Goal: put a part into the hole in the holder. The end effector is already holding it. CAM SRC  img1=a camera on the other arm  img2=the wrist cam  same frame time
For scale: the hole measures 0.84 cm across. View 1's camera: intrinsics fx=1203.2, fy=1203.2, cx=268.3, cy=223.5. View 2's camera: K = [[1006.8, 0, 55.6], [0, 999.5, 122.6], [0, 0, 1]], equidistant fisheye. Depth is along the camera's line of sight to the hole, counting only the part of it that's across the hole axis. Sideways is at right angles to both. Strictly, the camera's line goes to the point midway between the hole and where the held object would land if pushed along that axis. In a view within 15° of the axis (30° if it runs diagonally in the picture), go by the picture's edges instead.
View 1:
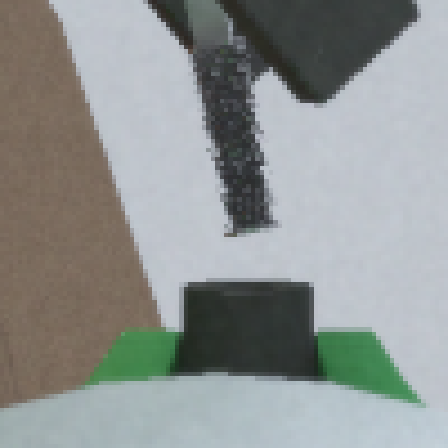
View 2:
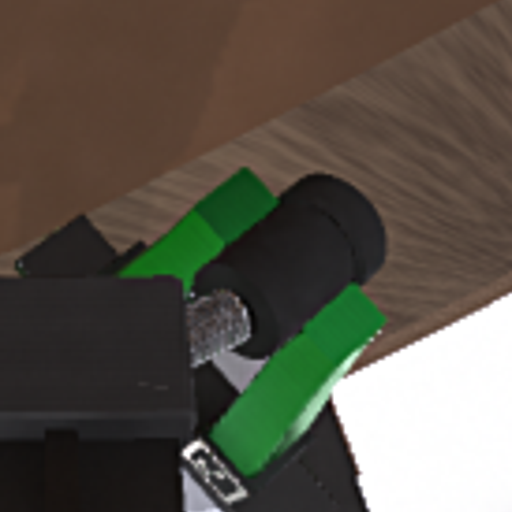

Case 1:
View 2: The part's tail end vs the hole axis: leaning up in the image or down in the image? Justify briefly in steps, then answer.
Tip at (231, 316)
10 mm back along its center line: (173, 343)
If it were straight, that would be at (181, 356)
The difference has a component of 15.1 px up in the image
At about 7.69 px/mm, that's 15.1 / 7.69 = 2.0 mm
Its tail end leans asin(2.0 / 10) = 12° that way, so its tip points down in the image
Final answer: up
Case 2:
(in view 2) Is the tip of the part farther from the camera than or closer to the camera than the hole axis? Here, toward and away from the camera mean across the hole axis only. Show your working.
View 2: tip at (231, 316), hole at (234, 312)
View 1: tip at (253, 232), hole at (248, 285)
Let g be the gap along the axis, d the offset away from view 2's camera, and s the offset downward in view 2
s ≈ 0.1 mm
In view 2 it looks 0.6 mm out along the axis: 0.83 g + 0.57 d = 0.6
In view 1 it looks 7.0 mm out along the axis: 0.99 g - 0.1 d - 0.01 s = 7.0
Solving: g = 6.3 mm, d = -8.1 mm
Final answer: closer
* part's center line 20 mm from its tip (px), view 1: (223, 82)
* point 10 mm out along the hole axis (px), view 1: (247, 205)
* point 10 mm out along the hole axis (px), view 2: (187, 350)
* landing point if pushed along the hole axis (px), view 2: (260, 292)
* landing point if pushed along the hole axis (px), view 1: (253, 279)
